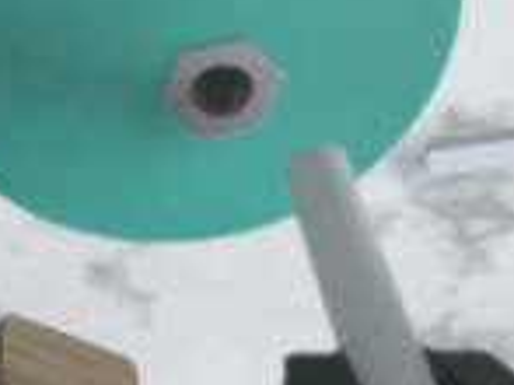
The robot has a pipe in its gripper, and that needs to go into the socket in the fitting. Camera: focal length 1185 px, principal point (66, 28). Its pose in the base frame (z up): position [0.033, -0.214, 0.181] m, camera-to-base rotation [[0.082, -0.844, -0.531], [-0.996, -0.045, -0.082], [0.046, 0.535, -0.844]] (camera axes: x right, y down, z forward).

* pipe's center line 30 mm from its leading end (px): (371, 328)
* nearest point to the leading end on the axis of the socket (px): (242, 169)

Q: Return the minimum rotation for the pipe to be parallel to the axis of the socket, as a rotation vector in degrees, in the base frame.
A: [0, 0, 0]
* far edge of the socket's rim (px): (229, 116)
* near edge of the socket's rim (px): (213, 67)
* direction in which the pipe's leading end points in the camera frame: [-0.05, -0.53, 0.84]
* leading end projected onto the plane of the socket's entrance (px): (288, 92)
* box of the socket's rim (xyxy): [189, 65, 253, 117]
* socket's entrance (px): (221, 92)
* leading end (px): (315, 169)

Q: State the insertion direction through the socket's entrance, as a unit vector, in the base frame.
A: [0.00, 0.00, -1.00]

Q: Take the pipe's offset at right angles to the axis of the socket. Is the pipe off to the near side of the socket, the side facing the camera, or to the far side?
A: far

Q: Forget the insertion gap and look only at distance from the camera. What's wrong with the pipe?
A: Too far from the camera.
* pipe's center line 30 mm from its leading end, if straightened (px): (371, 328)
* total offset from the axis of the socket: 10 mm
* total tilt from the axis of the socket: 0 degrees
